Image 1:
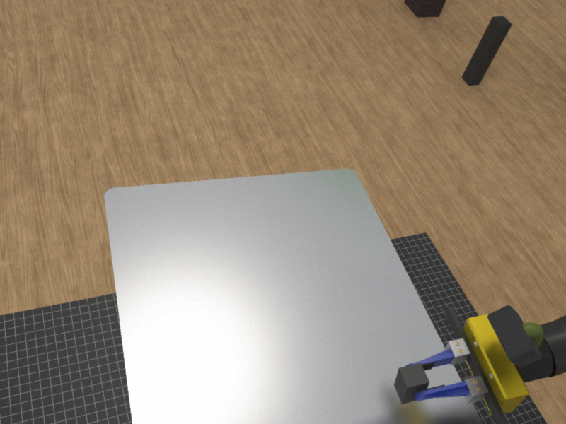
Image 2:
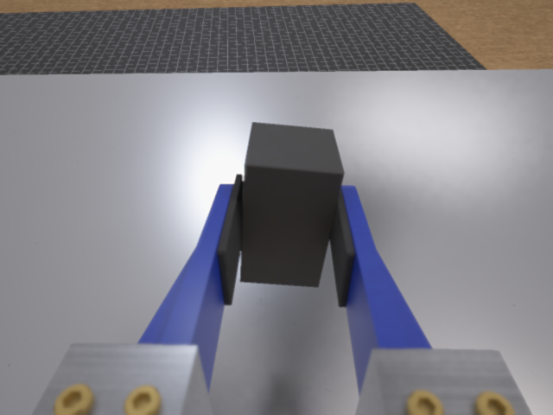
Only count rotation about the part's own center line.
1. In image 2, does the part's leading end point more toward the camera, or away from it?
Away
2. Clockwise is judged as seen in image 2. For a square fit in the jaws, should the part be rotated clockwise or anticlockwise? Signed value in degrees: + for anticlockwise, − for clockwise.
5
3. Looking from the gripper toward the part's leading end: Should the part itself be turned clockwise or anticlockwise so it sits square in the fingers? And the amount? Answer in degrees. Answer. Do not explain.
Anticlockwise, 5°
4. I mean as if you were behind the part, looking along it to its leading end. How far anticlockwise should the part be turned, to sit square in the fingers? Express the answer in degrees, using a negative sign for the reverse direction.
5
